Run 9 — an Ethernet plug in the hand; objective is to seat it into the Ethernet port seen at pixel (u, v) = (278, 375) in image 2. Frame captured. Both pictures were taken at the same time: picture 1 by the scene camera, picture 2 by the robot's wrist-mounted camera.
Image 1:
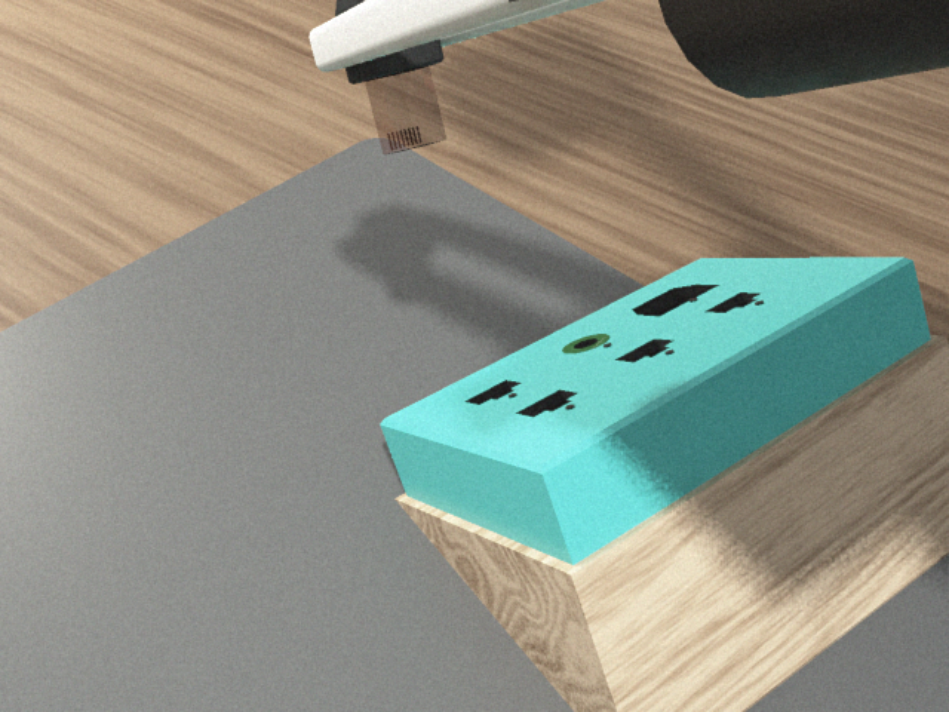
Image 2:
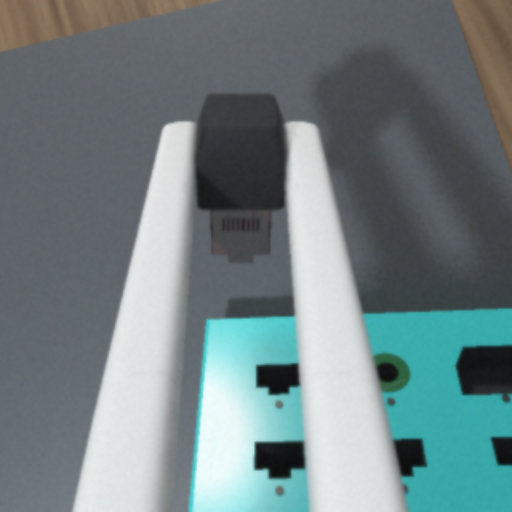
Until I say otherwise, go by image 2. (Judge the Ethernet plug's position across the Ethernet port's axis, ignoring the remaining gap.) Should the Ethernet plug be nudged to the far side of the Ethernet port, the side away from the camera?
Yes
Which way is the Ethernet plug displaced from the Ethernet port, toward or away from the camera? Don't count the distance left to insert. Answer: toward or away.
toward
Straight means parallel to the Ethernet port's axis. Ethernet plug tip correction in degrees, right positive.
6
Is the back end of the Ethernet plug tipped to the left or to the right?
right
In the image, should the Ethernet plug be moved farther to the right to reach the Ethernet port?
Yes
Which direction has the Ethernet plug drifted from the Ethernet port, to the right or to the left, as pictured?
It has drifted to the left.
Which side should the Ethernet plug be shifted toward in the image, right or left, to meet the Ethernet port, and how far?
Right, 5 mm
